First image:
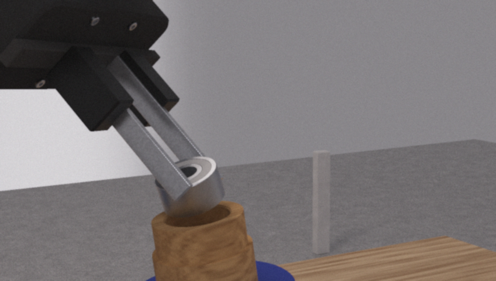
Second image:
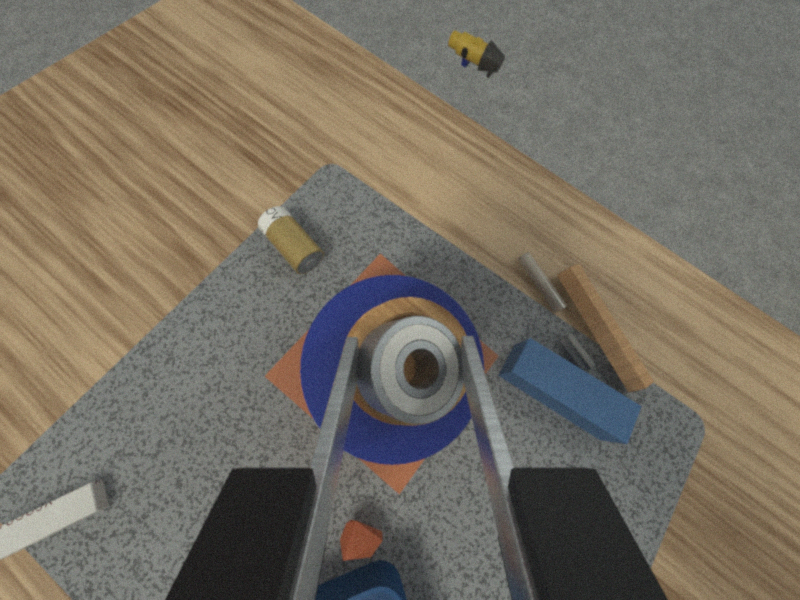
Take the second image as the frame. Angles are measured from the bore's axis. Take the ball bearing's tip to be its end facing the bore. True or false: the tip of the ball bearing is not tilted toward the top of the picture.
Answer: False
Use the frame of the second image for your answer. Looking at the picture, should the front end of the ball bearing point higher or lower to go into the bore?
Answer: lower
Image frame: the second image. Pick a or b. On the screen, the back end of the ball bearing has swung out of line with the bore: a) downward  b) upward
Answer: a
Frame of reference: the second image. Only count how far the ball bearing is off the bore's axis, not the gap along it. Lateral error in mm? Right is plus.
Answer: -5.1 mm
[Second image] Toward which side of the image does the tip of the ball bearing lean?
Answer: Left
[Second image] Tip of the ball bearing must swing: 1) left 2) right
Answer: 2
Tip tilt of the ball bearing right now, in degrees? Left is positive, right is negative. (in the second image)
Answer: +15°
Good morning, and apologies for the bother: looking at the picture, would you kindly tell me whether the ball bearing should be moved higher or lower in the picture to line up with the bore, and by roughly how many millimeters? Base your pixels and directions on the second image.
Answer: Higher, by 2.9 mm
